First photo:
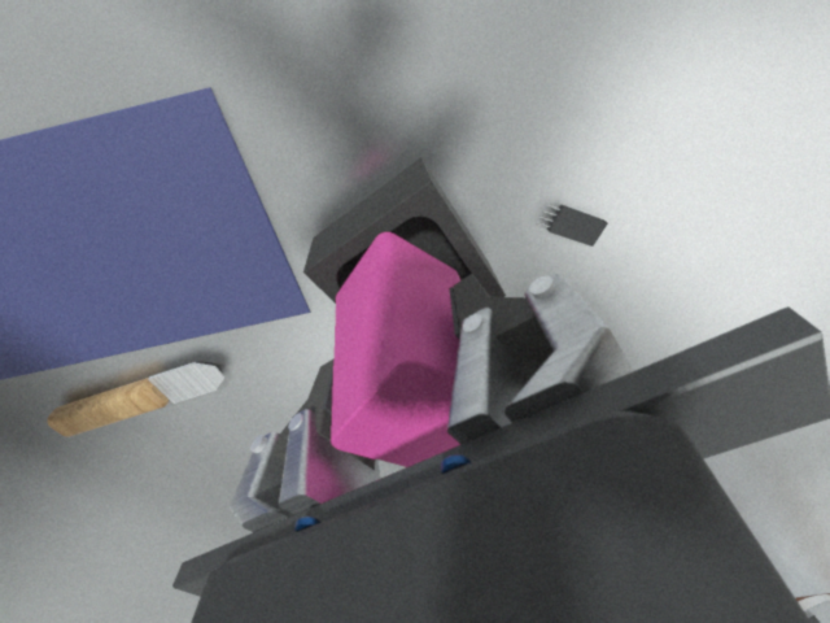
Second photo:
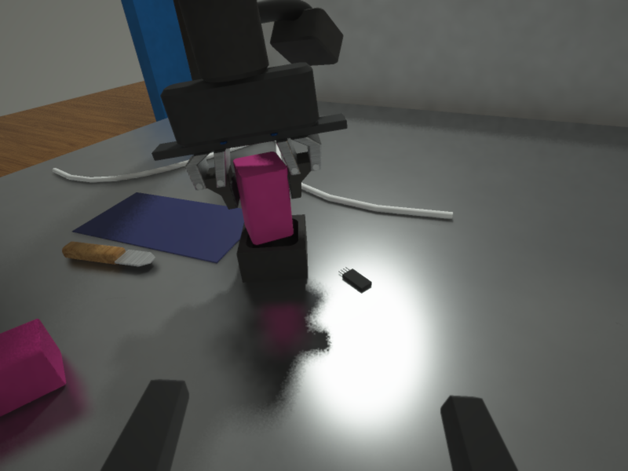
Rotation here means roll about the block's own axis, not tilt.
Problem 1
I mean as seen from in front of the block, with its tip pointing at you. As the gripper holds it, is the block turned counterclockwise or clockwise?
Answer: clockwise

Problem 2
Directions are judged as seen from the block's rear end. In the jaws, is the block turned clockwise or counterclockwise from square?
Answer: counterclockwise
